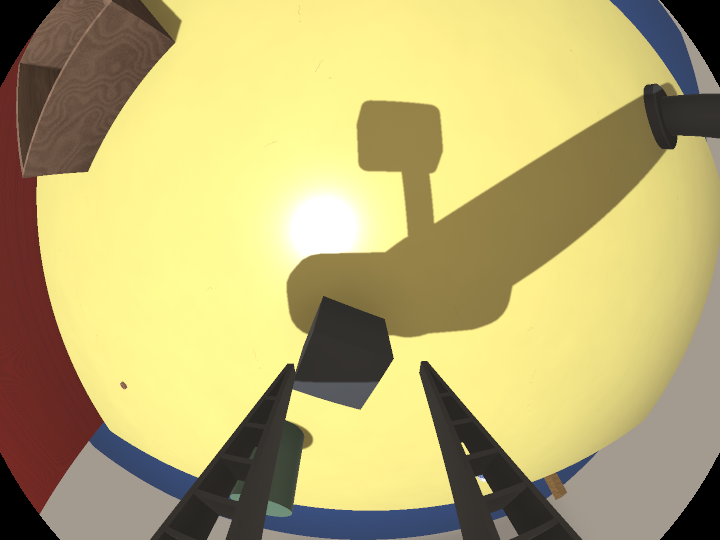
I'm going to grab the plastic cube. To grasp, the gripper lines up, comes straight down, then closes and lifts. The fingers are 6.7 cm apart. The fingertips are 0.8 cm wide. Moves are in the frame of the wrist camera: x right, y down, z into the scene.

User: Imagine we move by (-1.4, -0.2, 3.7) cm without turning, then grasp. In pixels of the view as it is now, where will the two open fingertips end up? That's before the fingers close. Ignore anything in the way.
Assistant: (288, 344) and (387, 344)

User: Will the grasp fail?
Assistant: No
